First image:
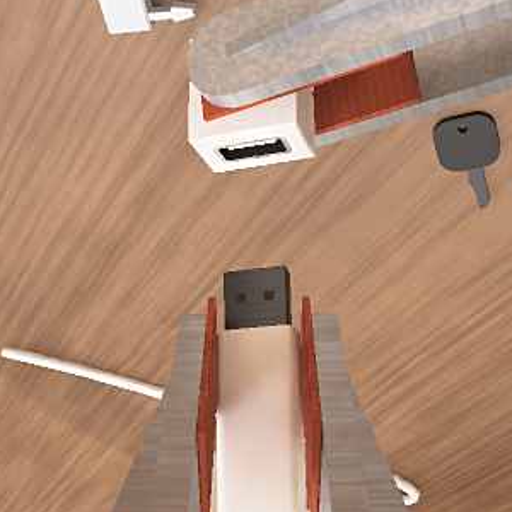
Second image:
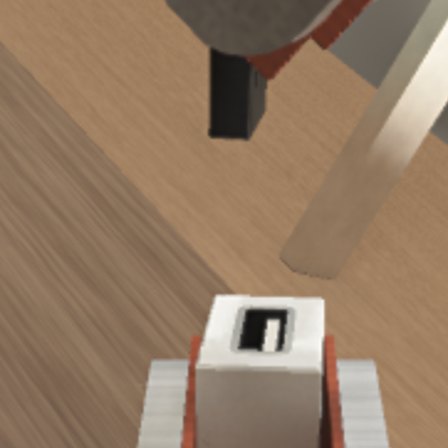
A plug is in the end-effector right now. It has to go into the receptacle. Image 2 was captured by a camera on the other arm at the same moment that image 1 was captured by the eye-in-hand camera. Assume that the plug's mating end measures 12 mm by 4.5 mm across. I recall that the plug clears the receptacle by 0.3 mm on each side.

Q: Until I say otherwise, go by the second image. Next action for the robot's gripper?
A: Turn the plug 5° counterclockwise, as seen from its rear end. Move the plug 2.9 mm right. Then guide it straight in.

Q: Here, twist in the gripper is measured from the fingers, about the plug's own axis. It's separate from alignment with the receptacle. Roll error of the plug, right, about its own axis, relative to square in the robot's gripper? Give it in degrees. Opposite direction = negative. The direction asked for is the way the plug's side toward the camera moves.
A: 13

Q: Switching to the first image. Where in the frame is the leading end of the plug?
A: (256, 272)

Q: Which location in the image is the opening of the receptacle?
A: (252, 150)

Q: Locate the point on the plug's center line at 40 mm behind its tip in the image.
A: (261, 484)

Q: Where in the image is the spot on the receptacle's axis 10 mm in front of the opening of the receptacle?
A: (252, 197)

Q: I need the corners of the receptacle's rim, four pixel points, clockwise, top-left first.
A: (217, 149), (280, 138), (288, 151), (226, 160)

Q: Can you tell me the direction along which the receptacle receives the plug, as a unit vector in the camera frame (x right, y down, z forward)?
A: [0.00, -0.96, 0.27]

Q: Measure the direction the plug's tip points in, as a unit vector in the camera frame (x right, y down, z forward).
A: [-0.01, -0.96, 0.30]

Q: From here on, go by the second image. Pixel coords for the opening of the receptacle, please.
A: (263, 329)

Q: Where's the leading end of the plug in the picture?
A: (238, 124)

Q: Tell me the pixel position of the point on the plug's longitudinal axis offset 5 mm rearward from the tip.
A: (239, 79)

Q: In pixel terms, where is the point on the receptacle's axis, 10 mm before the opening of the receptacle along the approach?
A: (264, 248)

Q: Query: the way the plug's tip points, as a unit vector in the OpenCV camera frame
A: [-0.02, 0.89, 0.46]

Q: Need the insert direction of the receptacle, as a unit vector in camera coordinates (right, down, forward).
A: [0.00, 0.90, 0.44]

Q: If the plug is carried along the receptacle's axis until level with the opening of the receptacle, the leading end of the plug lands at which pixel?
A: (238, 327)

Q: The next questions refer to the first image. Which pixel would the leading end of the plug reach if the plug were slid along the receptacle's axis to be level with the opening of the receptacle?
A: (256, 157)
